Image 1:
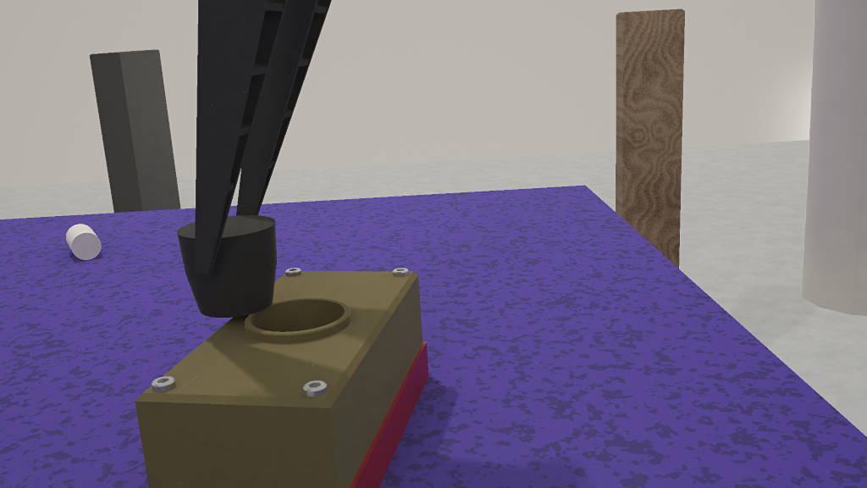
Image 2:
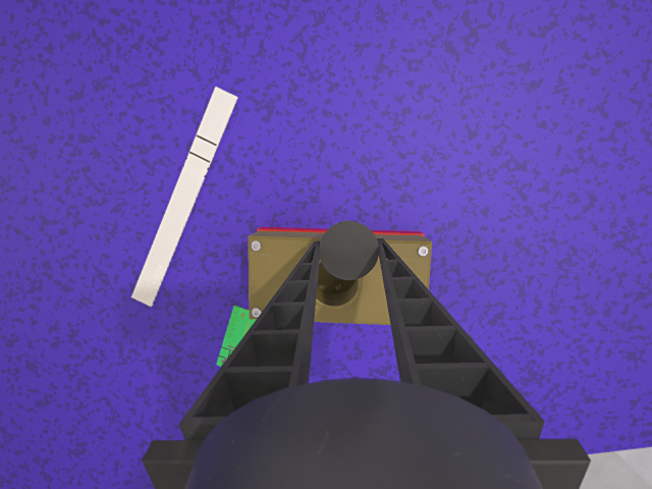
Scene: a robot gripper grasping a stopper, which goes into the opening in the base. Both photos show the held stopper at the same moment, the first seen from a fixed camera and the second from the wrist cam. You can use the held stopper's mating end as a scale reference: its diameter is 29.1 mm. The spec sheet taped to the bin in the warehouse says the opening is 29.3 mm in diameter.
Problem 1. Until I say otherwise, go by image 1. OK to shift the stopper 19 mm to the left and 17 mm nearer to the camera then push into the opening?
No. That move goes the wrong way. Shift the stopper 19 mm to the right and 17 mm nearer to the camera. Then guide it straight in.
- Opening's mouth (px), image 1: (297, 314)
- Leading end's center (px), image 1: (236, 305)
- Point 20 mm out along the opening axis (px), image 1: (291, 253)
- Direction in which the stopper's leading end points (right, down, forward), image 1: [0.05, 0.97, 0.25]
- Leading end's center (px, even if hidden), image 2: (348, 243)
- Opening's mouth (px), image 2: (334, 282)
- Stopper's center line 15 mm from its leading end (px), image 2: (348, 247)
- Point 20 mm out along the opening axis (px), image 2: (332, 291)
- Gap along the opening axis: 0 mm
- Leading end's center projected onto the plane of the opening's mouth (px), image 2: (348, 243)
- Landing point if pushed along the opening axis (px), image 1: (236, 305)
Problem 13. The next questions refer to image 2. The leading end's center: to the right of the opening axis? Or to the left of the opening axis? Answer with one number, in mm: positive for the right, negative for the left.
8
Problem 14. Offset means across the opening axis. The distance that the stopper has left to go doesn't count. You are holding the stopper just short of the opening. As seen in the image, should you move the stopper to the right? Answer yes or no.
No
